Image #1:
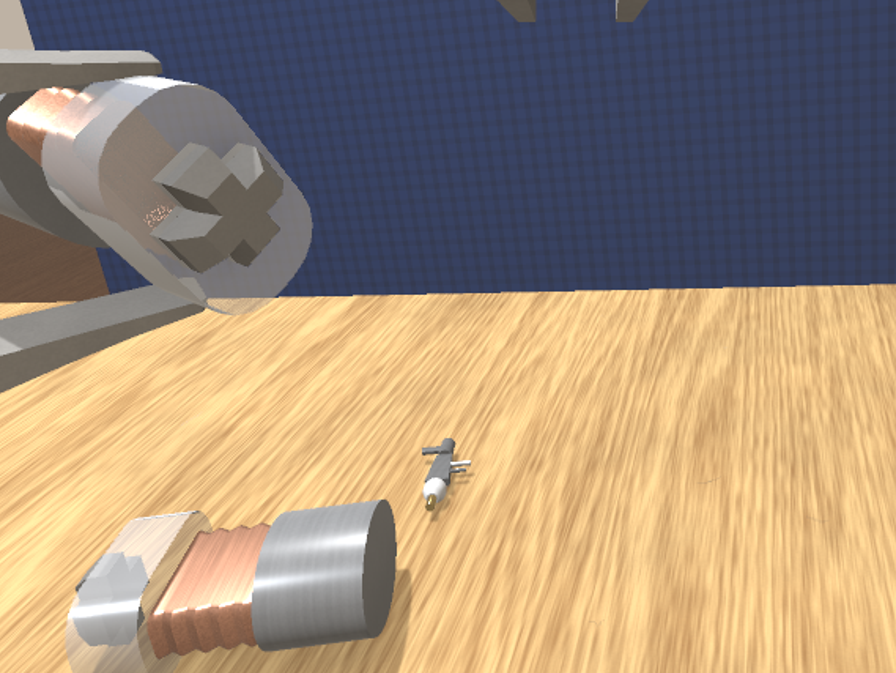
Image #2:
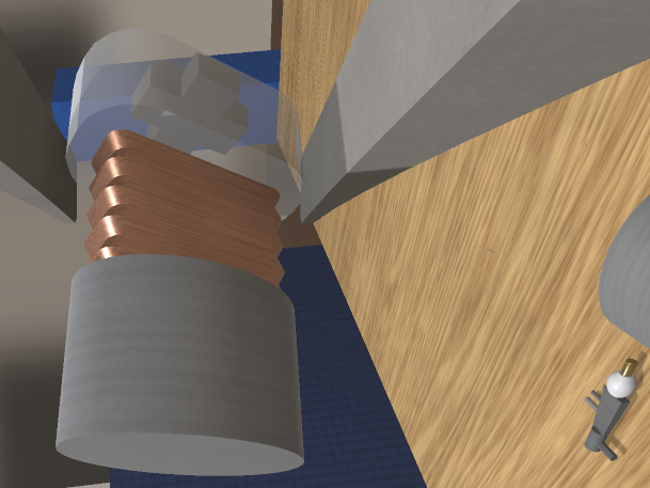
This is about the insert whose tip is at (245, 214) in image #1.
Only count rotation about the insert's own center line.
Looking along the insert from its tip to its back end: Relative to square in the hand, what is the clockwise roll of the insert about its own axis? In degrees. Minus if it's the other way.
-30
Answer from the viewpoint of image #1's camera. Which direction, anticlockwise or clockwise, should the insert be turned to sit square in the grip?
clockwise
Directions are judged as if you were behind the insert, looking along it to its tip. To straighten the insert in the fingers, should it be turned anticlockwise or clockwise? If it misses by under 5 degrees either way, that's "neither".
anticlockwise
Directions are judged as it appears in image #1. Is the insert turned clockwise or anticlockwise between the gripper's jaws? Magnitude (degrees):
30 degrees anticlockwise
